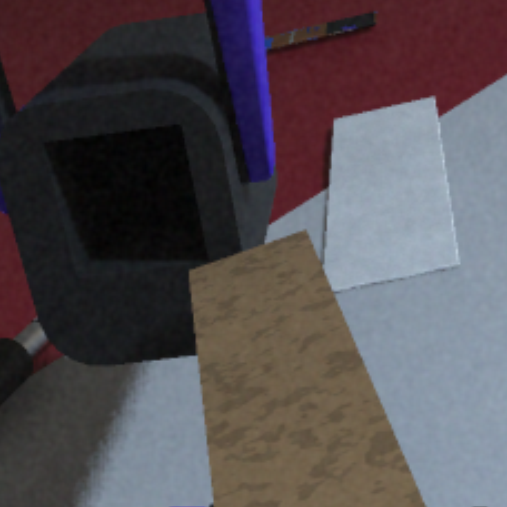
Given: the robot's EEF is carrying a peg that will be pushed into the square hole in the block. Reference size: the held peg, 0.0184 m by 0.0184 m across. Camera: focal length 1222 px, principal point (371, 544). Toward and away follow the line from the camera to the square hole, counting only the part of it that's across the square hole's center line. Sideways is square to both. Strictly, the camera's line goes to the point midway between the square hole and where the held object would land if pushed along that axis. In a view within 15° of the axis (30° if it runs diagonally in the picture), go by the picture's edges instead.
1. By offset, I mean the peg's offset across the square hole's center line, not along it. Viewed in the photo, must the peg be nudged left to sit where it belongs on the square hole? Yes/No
Yes

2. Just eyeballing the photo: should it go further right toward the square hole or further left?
It should go further left.

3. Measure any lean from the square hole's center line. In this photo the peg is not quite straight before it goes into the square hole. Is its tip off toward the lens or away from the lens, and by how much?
Away from the lens, 5.0°

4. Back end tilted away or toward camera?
toward

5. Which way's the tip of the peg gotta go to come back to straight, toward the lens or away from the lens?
Toward

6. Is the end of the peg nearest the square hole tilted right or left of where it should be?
left

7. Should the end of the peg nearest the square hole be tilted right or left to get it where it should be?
right

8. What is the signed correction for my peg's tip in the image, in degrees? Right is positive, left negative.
7.3°

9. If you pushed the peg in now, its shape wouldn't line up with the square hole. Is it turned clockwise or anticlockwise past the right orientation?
It's turned anticlockwise past it.

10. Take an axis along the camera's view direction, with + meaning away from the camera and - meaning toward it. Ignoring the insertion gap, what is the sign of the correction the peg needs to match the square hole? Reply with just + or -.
-

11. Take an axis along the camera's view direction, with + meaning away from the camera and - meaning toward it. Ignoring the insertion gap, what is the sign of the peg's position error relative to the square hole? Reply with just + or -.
+

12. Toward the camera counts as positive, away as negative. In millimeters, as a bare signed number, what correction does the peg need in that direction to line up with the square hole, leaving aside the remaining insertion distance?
6
